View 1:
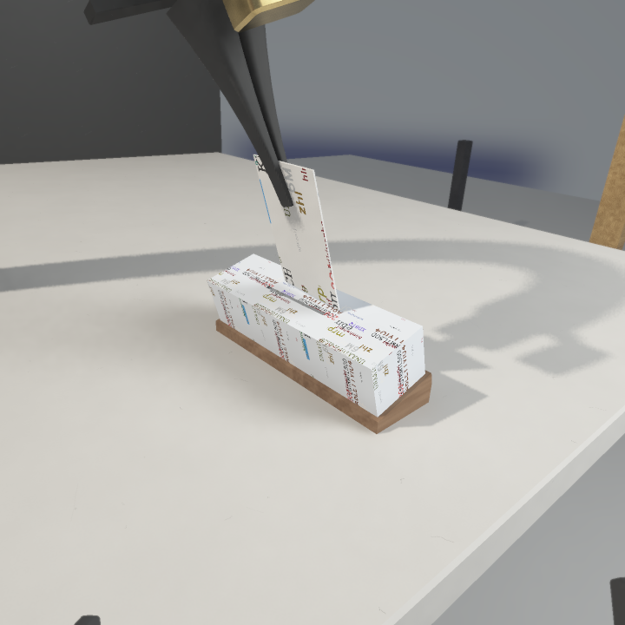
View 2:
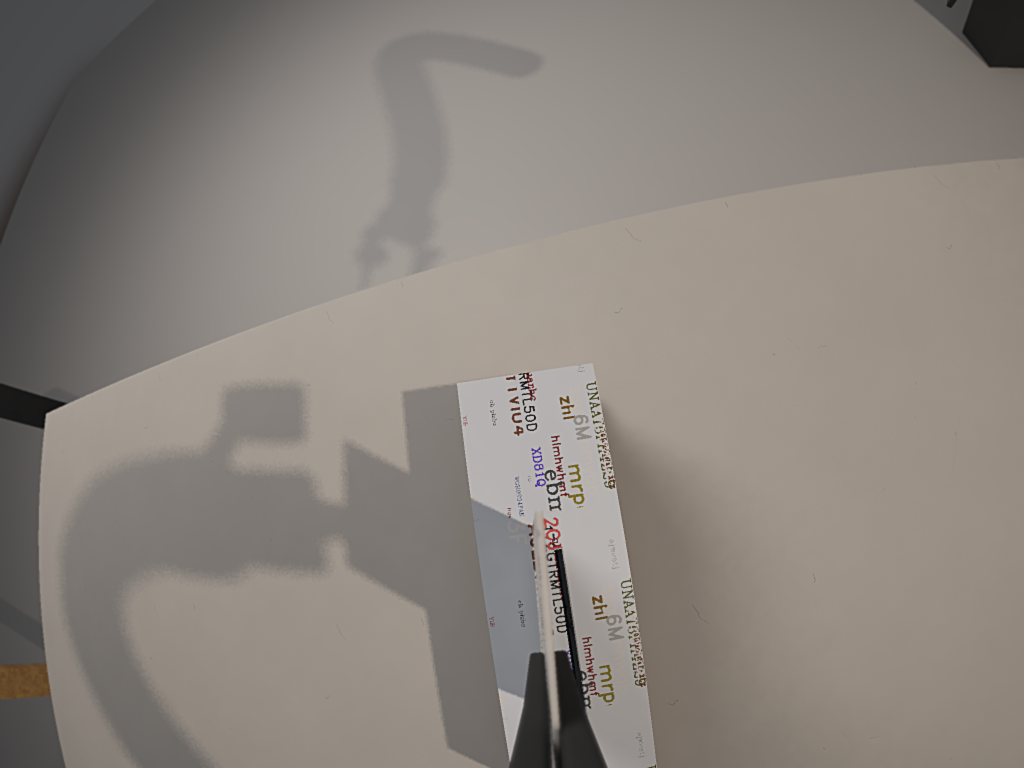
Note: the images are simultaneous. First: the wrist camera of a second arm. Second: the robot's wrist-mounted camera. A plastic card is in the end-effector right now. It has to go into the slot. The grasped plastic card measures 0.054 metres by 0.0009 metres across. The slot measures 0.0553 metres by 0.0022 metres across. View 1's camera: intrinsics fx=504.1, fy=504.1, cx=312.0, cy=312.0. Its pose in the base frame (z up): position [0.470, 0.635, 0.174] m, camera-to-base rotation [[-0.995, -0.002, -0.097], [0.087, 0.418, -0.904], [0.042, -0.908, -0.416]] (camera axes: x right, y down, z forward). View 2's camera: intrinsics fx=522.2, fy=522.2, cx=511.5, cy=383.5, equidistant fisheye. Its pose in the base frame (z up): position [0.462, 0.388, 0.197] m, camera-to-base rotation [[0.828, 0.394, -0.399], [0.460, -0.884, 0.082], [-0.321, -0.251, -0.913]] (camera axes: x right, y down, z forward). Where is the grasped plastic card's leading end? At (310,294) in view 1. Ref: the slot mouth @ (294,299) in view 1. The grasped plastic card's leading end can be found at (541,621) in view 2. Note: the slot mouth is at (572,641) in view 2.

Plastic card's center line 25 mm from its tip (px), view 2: (543,636)
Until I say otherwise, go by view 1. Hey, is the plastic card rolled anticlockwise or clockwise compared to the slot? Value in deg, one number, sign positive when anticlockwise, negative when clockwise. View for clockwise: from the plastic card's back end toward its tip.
-4
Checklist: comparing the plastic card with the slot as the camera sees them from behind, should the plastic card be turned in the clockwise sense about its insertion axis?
No
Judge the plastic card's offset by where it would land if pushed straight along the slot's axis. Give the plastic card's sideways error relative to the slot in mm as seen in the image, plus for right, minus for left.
+10.9 mm
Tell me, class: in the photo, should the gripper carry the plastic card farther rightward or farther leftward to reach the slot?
It should carry it farther leftward.
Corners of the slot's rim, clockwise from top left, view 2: (554,550), (562,549), (588,726), (580,727)
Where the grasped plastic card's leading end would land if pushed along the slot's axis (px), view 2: (541,620)
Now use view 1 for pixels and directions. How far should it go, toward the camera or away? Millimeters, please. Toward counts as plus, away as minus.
-1.8 mm
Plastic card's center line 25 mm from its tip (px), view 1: (303,260)
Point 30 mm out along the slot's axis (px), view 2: (580,663)
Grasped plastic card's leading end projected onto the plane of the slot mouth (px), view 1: (311,297)
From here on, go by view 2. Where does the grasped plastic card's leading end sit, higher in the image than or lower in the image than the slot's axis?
Higher
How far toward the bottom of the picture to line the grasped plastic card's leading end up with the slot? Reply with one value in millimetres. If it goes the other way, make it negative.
6.6
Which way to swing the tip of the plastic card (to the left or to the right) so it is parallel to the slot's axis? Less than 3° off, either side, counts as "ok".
ok
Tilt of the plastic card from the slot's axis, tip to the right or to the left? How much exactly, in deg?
Left, 1°
